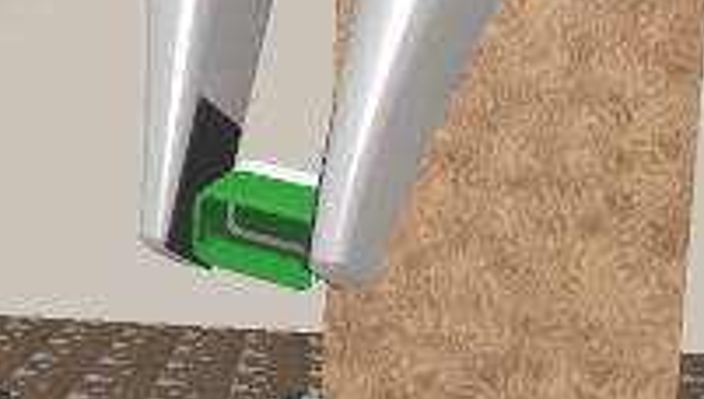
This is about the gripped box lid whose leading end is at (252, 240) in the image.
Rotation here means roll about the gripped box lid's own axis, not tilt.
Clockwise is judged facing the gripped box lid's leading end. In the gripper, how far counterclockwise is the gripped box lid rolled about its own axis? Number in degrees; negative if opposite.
-8.3
